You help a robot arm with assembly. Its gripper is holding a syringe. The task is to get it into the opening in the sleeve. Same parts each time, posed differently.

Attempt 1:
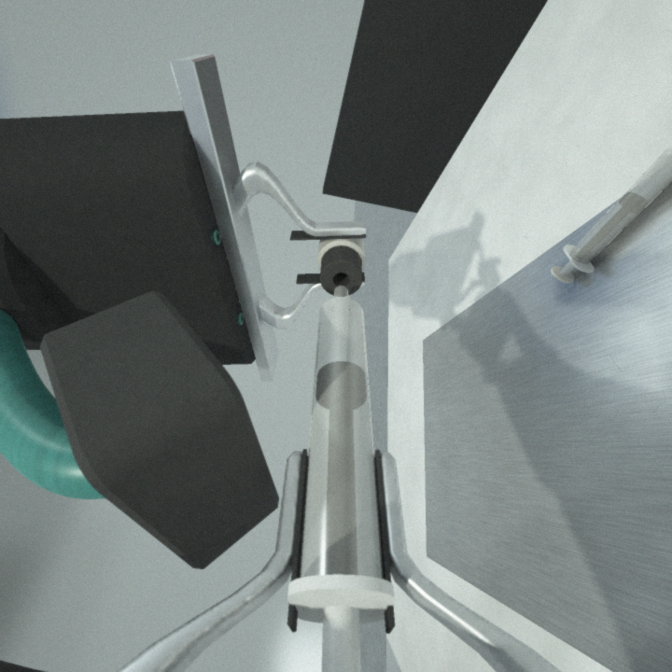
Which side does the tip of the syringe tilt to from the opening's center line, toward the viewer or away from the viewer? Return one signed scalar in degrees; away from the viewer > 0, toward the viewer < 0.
0

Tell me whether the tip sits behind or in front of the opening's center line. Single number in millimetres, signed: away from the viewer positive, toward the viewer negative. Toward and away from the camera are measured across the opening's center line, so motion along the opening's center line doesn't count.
0.0

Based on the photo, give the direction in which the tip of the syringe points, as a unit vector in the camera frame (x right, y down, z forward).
[0.01, -0.68, 0.73]

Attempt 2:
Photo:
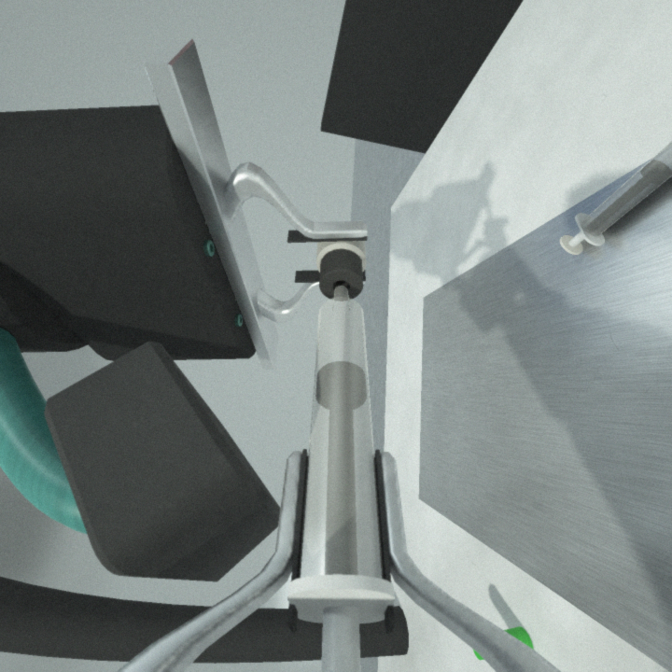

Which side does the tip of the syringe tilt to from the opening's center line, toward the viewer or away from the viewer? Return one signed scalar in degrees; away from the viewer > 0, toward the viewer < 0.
10

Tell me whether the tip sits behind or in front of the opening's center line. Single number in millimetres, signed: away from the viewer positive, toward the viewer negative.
0.0

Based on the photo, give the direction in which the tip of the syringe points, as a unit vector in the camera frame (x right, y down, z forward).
[0.01, -0.68, 0.73]

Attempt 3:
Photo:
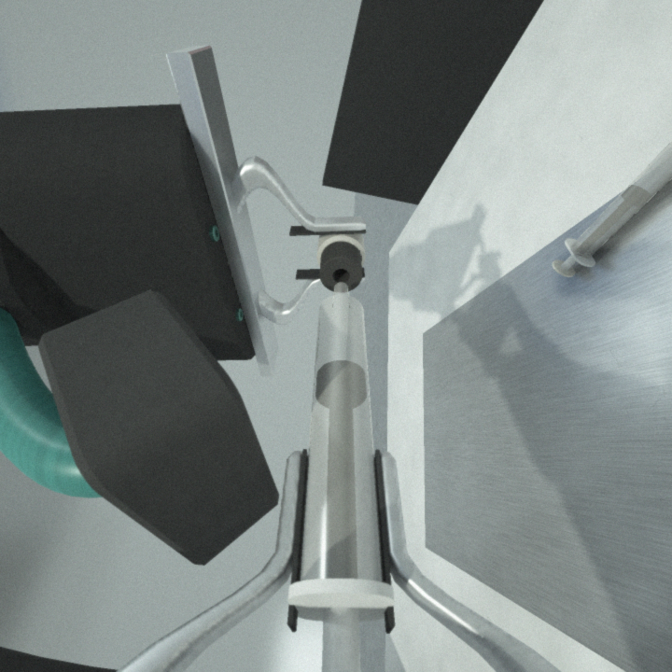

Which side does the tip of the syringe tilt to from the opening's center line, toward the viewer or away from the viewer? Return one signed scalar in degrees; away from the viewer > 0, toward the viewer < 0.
0

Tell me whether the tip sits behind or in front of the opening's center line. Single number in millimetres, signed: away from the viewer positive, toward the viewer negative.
-0.1

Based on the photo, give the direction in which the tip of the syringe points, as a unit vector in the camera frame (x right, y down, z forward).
[0.01, -0.70, 0.72]

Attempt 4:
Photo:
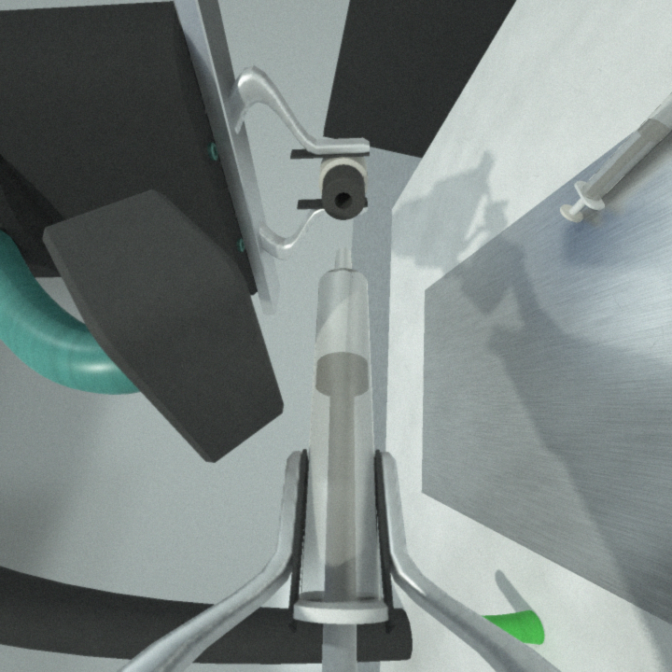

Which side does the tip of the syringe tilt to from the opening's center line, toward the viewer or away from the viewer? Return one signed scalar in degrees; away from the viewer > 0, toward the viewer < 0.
-8

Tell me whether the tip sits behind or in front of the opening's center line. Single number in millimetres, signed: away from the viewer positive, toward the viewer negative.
3.3

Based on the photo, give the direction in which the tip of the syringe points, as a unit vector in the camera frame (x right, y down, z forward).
[0.02, -0.84, 0.53]
